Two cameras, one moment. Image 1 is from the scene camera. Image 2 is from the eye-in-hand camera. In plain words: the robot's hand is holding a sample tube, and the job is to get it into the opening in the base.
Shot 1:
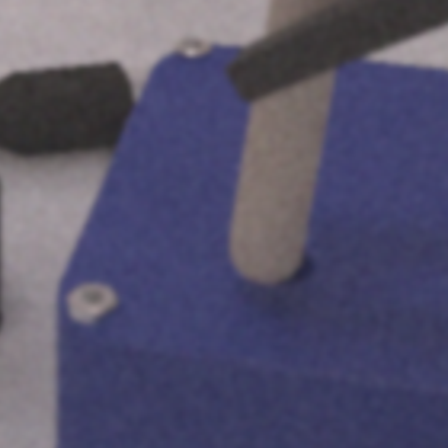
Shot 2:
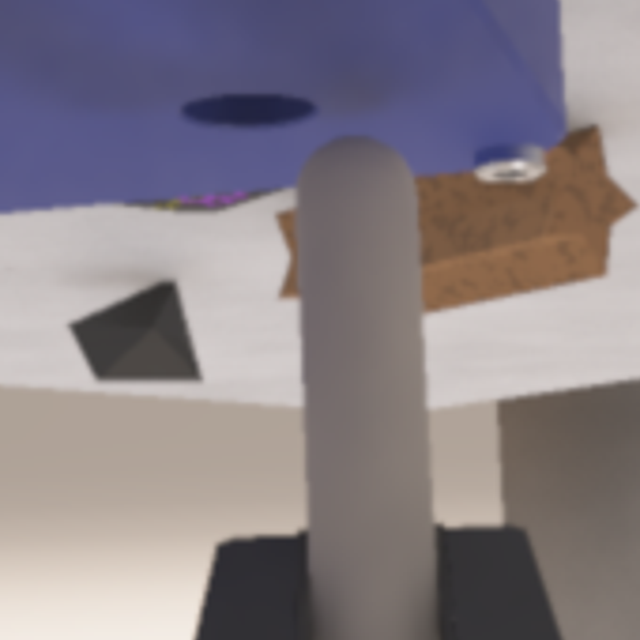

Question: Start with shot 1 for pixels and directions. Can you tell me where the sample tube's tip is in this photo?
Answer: [260, 275]
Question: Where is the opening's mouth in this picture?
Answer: [274, 261]
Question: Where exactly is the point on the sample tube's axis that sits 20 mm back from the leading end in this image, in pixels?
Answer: [285, 132]
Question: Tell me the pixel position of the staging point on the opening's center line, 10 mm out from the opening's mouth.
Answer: [278, 190]
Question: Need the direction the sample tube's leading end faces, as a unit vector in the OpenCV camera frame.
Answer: [-0.10, 0.92, 0.38]
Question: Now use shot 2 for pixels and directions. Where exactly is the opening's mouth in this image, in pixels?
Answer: [248, 112]
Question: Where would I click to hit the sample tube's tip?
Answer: [353, 140]
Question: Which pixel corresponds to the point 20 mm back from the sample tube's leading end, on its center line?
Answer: [365, 413]
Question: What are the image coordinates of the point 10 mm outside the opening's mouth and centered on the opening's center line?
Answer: [253, 249]
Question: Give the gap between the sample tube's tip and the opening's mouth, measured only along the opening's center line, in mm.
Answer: 2.6
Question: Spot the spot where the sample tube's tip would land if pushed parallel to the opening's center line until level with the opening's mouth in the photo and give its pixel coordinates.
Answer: [351, 105]
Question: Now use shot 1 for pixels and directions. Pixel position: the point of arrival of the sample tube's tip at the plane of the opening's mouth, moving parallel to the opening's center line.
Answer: [260, 293]
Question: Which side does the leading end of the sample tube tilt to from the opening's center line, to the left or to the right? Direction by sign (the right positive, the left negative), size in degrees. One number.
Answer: -6
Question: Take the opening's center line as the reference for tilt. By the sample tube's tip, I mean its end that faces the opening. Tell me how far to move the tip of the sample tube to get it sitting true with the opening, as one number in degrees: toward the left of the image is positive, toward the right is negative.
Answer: -6°
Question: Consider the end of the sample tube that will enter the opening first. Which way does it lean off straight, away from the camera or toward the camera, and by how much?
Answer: Away from the camera, 2°
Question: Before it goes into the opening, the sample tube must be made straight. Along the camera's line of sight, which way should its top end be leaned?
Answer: Away from the camera
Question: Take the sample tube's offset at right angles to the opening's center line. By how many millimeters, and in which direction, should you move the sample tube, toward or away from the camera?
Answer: 7.3 mm away from the camera
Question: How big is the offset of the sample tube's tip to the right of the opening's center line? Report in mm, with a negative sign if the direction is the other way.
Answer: -1.5
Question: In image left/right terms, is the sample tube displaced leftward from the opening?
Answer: Yes
